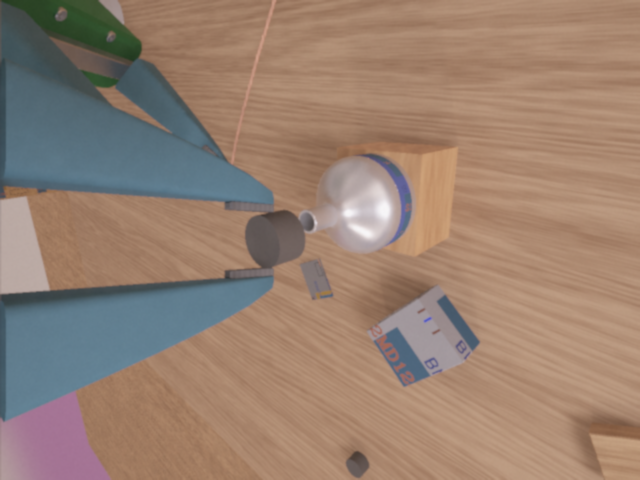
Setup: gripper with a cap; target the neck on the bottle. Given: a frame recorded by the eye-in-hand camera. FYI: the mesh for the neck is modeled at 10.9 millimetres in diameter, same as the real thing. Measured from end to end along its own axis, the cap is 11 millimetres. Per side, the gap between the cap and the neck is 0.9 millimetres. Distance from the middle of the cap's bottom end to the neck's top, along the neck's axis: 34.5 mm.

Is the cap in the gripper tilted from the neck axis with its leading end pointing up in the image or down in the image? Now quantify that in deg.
down, 2°
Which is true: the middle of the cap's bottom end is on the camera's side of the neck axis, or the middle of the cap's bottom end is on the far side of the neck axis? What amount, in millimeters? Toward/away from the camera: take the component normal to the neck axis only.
camera's side, 25.7 mm
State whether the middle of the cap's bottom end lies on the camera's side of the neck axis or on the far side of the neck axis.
camera's side
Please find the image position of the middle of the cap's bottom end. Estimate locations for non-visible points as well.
(288, 234)
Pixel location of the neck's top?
(307, 221)
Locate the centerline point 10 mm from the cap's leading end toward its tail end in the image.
(264, 241)
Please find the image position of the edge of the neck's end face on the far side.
(299, 224)
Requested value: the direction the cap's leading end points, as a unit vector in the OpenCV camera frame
[0.68, -0.21, 0.70]
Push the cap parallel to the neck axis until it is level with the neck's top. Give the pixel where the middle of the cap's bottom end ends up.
(351, 213)
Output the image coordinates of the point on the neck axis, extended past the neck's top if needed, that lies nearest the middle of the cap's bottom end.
(244, 242)
